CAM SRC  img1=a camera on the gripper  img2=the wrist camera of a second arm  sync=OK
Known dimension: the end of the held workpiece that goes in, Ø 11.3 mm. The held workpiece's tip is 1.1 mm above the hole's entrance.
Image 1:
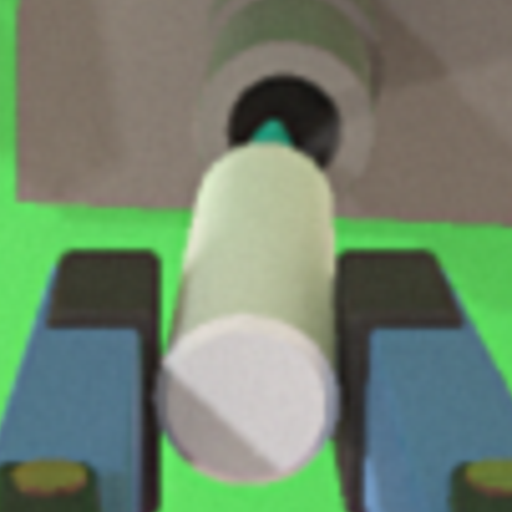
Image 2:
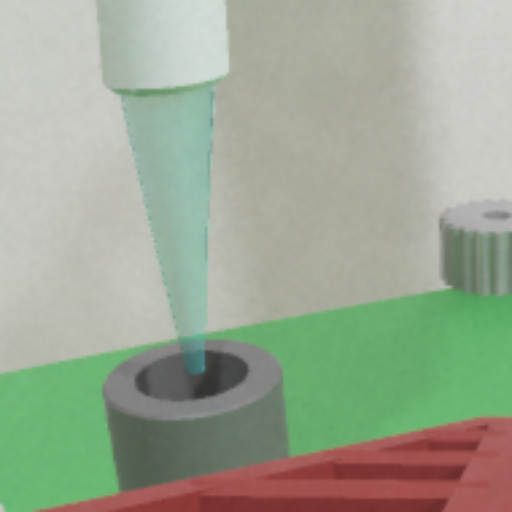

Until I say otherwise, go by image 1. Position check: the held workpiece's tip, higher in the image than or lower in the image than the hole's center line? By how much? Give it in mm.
0.4 mm higher
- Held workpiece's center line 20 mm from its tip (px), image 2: [178, 217]
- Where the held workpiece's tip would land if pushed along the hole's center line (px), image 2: [196, 378]
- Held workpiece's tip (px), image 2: [195, 370]
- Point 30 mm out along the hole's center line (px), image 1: [279, 193]
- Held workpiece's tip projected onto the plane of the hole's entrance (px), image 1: [272, 127]
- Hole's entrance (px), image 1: [284, 130]
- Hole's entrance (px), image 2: [191, 374]
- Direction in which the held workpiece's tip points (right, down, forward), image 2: [-0.01, 0.90, 0.43]
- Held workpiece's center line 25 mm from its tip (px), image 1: [267, 180]
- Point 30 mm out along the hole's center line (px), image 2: [166, 142]
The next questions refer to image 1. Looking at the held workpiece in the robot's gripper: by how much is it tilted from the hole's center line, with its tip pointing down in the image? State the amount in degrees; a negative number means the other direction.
0
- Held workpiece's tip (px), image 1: [272, 129]
